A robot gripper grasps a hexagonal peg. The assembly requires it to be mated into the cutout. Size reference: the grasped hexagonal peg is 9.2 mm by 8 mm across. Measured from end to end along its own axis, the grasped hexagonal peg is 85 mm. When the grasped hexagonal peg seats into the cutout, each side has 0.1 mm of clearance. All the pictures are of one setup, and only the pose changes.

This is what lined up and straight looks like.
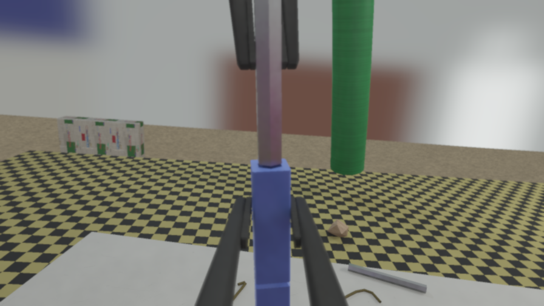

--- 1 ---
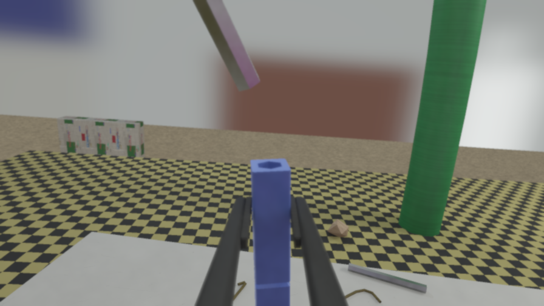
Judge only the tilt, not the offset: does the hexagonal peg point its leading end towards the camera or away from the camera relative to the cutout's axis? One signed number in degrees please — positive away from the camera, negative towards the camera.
17
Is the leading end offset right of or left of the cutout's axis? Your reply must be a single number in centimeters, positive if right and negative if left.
-0.66
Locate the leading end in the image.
x=249, y=84
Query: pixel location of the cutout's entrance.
x=269, y=164
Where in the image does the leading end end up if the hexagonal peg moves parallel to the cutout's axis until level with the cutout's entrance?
x=251, y=159
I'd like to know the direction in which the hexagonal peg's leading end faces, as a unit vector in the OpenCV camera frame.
[0.39, 0.77, 0.51]
